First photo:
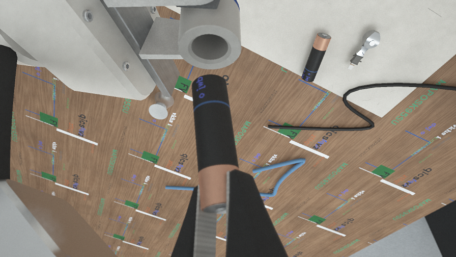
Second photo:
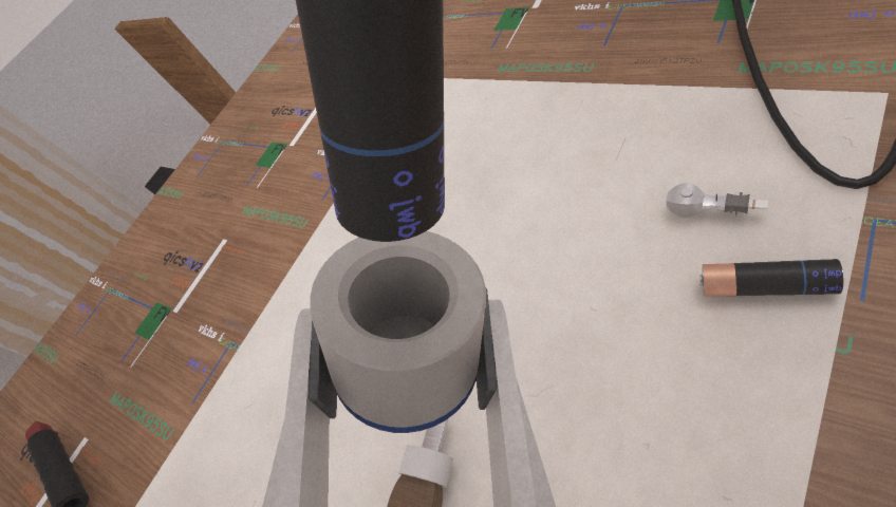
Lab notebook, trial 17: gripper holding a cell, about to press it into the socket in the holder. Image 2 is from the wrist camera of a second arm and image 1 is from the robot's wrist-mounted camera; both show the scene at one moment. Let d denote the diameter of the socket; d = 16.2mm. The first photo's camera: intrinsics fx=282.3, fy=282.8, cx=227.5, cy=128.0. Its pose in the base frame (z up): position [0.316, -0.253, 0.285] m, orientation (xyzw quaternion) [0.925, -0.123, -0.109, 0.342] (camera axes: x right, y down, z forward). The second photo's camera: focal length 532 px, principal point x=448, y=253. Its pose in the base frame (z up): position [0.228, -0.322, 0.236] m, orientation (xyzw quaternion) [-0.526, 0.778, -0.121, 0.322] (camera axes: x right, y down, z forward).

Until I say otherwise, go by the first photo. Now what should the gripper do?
Swing the cell's back end 6.2 degrees left, pivoting on its tip. Then slide it straight in.
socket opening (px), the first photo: x=209, y=50
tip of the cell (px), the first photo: x=209, y=84
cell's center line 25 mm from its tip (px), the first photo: x=215, y=139
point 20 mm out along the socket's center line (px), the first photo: x=208, y=88
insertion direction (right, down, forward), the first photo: [-0.01, -0.90, 0.44]
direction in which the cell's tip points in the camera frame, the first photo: [-0.12, -0.88, 0.46]
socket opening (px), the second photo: x=398, y=290
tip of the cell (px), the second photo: x=390, y=207
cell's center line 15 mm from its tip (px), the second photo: x=380, y=102
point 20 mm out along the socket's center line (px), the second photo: x=389, y=198
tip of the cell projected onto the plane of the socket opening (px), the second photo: x=398, y=290
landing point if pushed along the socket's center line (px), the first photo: x=209, y=50
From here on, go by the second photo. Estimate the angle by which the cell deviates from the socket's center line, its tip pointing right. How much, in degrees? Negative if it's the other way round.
0.0
